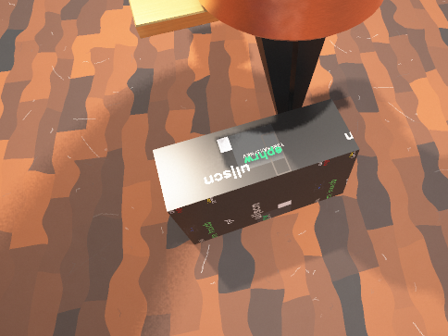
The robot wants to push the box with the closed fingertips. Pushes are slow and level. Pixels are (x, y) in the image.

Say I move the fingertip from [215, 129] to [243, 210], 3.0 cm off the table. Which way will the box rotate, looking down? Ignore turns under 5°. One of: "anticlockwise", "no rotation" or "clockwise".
anticlockwise
